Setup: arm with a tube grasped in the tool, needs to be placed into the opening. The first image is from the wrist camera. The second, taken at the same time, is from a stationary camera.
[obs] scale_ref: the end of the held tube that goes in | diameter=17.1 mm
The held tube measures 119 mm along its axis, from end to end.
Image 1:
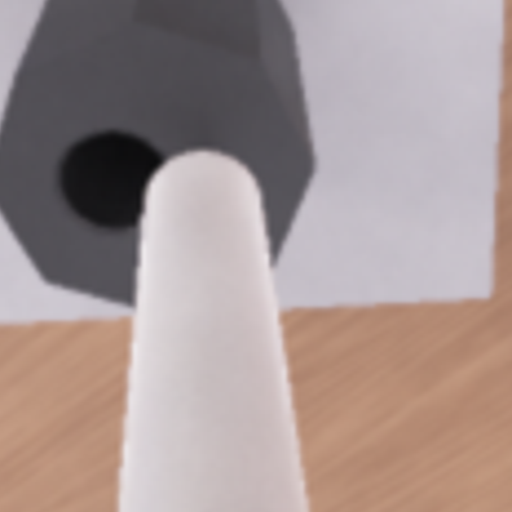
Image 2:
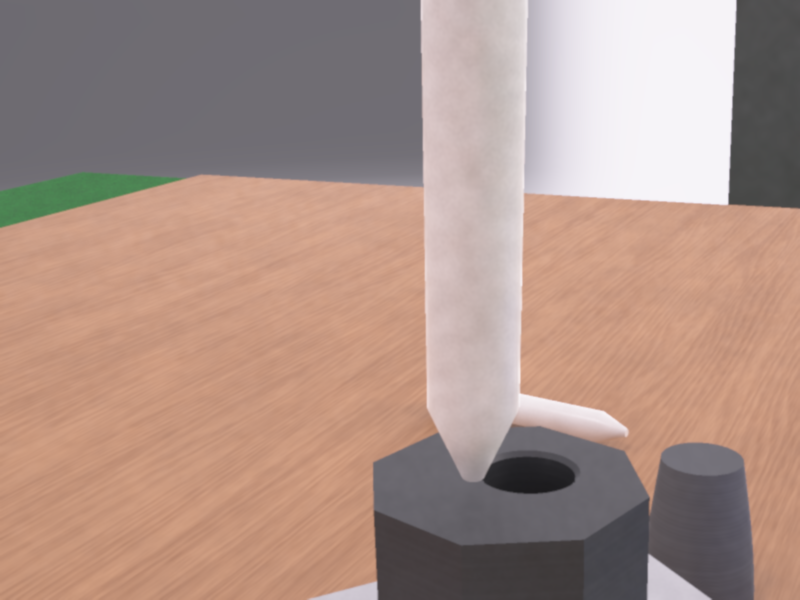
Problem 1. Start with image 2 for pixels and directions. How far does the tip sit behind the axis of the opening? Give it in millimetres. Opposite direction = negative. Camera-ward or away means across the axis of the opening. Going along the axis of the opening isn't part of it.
-12
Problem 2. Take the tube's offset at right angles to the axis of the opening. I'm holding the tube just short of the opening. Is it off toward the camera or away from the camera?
It's off toward the camera.
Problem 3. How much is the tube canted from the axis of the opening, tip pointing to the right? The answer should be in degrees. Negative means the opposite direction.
-1
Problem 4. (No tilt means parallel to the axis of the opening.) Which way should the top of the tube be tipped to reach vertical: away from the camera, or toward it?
away
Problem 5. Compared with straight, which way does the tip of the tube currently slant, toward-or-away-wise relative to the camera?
Away from the camera
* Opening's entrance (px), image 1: (114,184)
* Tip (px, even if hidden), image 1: (201,165)
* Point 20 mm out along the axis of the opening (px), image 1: (102,252)
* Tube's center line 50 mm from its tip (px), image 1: (207,330)
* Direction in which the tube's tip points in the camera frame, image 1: [-0.03, -0.28, 0.96]
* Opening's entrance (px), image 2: (528,471)
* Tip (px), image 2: (472,476)
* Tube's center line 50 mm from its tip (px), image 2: (473,229)
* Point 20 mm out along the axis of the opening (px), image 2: (527,377)
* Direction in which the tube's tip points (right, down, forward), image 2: [0.02, 0.92, 0.39]
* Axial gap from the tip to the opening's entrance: 4 mm
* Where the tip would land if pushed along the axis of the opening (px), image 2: (473,497)
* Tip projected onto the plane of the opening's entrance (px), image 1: (202,152)
